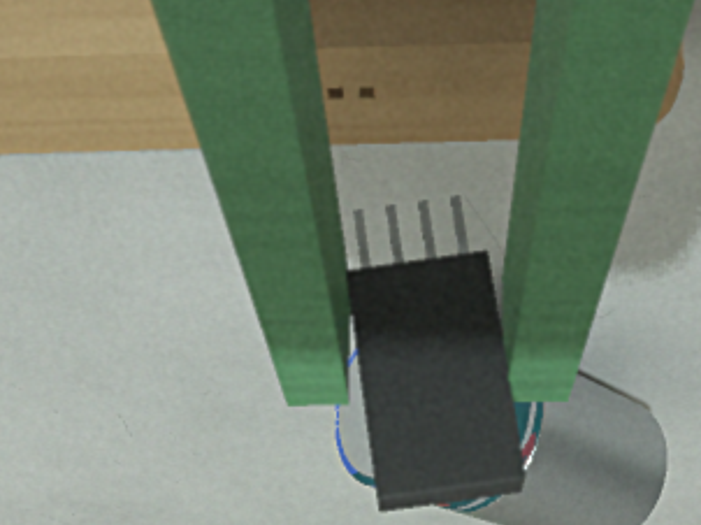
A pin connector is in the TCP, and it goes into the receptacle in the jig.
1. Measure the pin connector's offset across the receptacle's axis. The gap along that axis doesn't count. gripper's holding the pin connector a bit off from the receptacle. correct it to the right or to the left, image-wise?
to the left
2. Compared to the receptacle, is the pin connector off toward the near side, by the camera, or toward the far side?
Toward the near side, 4.3 mm.
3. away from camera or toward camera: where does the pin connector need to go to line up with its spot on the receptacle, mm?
away from camera, 4.3 mm
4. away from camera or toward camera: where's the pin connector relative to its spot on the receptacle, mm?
toward camera, 4.3 mm
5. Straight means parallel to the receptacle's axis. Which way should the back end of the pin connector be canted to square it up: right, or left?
It should be canted left.
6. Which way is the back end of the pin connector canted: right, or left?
It's canted right.
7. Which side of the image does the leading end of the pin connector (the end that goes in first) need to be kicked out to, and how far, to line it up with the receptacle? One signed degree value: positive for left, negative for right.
-8°
